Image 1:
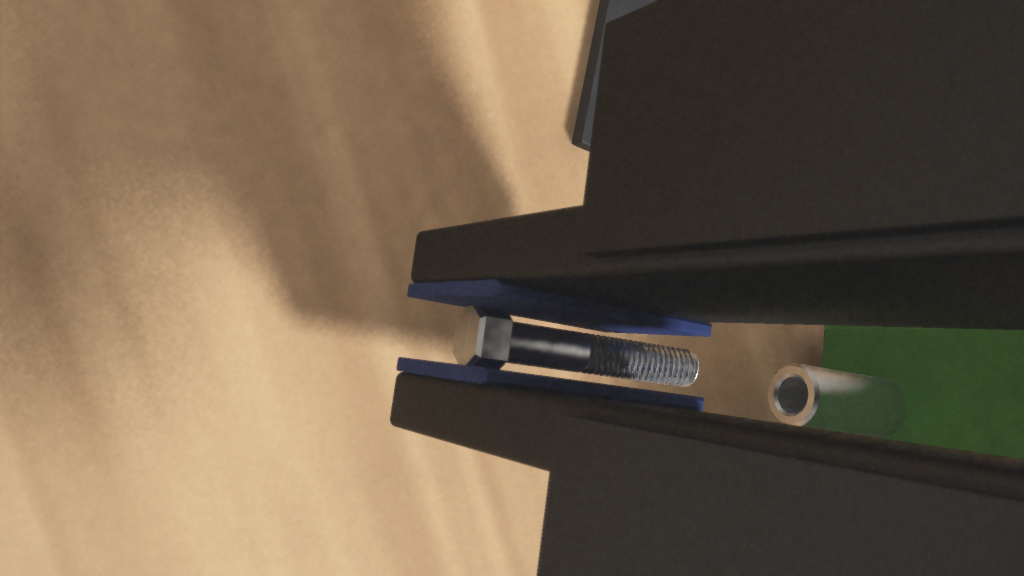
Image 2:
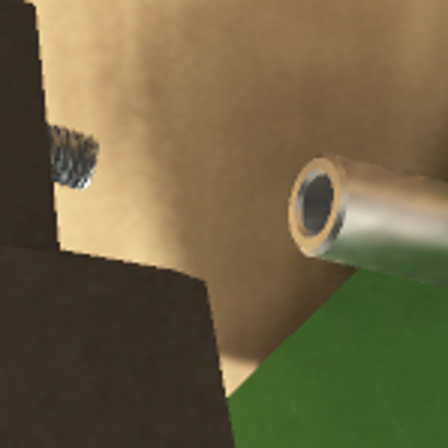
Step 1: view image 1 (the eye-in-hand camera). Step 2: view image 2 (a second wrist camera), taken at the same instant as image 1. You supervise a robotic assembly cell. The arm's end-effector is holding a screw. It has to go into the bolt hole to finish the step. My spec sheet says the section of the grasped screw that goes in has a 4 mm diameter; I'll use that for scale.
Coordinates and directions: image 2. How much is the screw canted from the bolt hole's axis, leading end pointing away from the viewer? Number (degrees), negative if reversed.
-3
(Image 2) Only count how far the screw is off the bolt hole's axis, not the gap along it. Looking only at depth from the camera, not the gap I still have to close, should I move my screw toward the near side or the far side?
Toward the far side.
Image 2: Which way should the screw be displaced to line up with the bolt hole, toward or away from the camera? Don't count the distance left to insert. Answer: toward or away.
away
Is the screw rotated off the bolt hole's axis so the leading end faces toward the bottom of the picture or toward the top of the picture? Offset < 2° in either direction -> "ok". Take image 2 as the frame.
Down
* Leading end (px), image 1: (687, 368)
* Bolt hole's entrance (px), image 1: (790, 394)
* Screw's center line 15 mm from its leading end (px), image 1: (560, 349)
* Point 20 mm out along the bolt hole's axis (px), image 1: (658, 375)
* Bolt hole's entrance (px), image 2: (313, 203)
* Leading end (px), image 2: (87, 164)
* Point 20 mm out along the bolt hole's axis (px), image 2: (53, 142)
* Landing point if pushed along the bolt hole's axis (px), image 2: (326, 220)
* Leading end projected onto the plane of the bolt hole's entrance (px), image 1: (806, 386)
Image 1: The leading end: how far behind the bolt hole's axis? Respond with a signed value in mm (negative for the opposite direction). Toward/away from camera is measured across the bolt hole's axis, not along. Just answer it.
-2
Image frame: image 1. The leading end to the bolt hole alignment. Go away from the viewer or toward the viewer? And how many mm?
2 mm away
